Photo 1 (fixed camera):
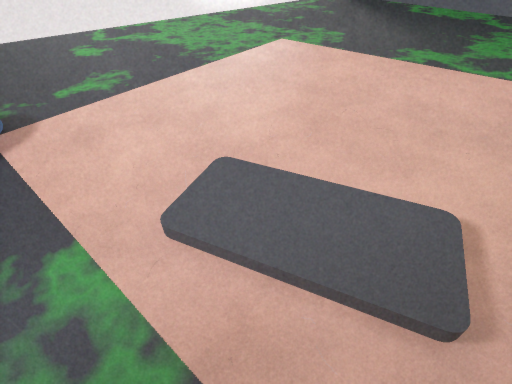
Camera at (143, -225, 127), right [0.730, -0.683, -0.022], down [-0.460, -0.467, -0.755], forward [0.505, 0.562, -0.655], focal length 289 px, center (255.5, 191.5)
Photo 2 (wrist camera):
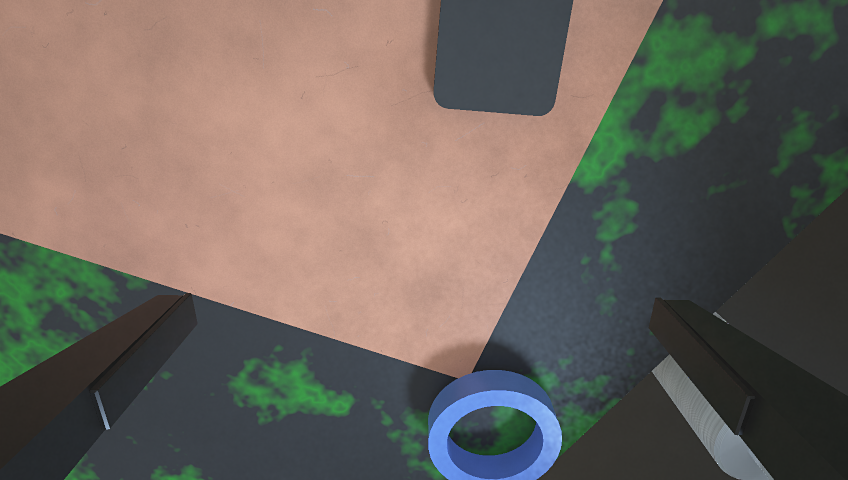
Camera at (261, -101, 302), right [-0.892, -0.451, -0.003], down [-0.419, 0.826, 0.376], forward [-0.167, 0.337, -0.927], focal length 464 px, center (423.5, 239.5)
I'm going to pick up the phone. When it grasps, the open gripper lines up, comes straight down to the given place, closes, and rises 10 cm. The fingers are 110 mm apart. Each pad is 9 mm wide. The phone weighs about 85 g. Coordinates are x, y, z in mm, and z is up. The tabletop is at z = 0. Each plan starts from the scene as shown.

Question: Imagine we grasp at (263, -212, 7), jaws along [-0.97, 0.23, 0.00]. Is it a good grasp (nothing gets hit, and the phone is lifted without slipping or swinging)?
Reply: No

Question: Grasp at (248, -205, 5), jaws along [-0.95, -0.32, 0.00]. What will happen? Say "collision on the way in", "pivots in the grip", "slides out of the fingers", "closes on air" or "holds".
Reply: holds

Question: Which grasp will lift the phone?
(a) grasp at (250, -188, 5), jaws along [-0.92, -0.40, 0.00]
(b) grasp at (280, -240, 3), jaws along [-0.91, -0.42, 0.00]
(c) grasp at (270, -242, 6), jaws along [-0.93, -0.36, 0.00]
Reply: (a)

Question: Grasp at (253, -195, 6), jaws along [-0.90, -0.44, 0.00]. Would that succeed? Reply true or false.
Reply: true

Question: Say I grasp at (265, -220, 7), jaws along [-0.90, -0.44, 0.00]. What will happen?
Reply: It's held firmly, and lifts cleanly.

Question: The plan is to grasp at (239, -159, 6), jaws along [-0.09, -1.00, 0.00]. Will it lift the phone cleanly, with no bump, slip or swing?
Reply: No.

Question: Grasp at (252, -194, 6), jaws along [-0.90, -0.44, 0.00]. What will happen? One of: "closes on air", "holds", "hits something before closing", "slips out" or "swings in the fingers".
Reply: holds

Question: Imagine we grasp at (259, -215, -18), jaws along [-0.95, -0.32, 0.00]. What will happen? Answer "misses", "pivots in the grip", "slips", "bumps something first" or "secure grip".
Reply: bumps something first

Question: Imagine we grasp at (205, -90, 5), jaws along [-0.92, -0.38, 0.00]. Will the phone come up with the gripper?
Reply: No

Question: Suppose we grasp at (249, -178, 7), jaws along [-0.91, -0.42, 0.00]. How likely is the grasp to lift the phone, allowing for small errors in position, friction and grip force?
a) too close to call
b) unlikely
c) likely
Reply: a
